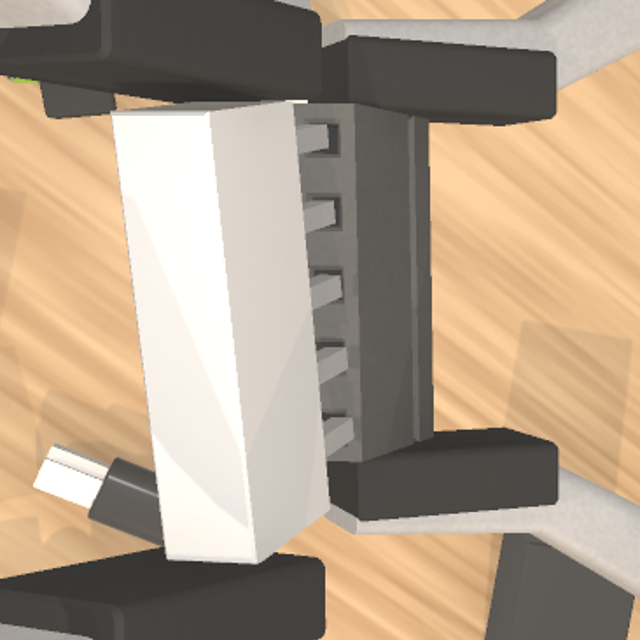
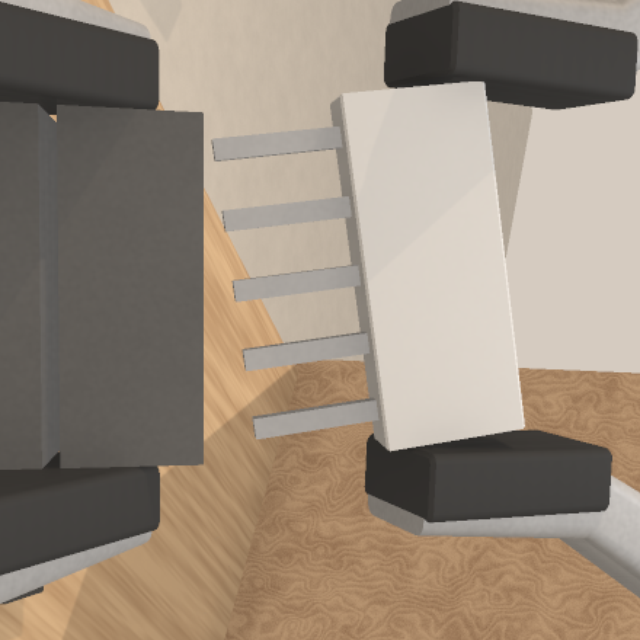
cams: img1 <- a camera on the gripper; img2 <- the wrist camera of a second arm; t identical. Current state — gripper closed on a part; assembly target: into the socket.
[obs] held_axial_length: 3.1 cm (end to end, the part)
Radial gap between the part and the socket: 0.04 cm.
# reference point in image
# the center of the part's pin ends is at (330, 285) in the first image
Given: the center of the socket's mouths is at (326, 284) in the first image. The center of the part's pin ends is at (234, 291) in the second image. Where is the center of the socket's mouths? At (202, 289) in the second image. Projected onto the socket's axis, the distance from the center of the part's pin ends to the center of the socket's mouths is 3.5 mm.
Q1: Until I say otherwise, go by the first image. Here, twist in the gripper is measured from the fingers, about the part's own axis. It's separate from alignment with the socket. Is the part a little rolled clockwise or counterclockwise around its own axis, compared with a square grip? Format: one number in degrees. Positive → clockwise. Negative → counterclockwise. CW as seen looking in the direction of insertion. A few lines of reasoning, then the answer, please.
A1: Across its leading end, its midline runs from (316, 124) to (344, 438)
Square in the fingers, that would run from (317, 124) to (343, 438)
So it's rolled about 0°
Final answer: 0

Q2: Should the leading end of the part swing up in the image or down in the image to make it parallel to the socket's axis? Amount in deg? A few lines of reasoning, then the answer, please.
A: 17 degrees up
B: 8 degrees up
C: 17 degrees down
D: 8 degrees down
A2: Leading end at (330, 285)
30 mm back along its center line: (191, 344)
If it were straight, that would be at (184, 295)
The difference has a component of 49.5 px down in the image
At about 11.27 px/mm, that's 49.5 / 11.27 = 4.4 mm
Its tail end leans asin(4.4 / 30) = 8° that way, so its leading end points up in the image
Final answer: D

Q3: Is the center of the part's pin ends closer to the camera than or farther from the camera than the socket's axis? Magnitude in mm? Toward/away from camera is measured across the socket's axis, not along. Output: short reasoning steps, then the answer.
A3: The first image: leading end at (330, 285), socket at (326, 284)
The second image: leading end at (234, 291), socket at (202, 289)
Let g be the gap along the axis, d the offset away from the first image's camera, and s the offset downward in the first image
s ≈ 0.1 mm
In the first image it looks -0.5 mm out along the axis: 0.42 g + 0.91 d = -0.5
In the second image it looks 3.6 mm out along the axis: 1.0 g - 0.04 d + 0.01 s = 3.6
Solving: g = 3.5 mm, d = -2.2 mm
Final answer: closer, 2.2 mm

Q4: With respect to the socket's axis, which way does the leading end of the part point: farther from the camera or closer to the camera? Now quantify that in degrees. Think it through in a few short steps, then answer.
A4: Leading end at (330, 285)
30 mm back along its center line: (191, 344)
If it were straight, that would be at (184, 295)
The difference has a component of 0.1 px farther from the camera
At about 10.34 px/mm, that's 0.1 / 10.34 = 0.0 mm
Its tail end leans asin(0.0 / 30) = 0° that way
Final answer: 0 degrees
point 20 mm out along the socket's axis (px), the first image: (237, 290)
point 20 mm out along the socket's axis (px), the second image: (373, 292)
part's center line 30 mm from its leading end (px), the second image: (485, 258)
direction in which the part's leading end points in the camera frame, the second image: [-0.96, 0.15, -0.25]
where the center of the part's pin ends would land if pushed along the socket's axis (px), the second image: (202, 290)
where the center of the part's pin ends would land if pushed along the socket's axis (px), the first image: (344, 284)

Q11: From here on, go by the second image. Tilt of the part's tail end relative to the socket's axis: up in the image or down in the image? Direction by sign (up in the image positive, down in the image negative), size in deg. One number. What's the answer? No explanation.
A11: 8

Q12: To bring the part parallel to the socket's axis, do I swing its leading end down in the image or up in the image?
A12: up
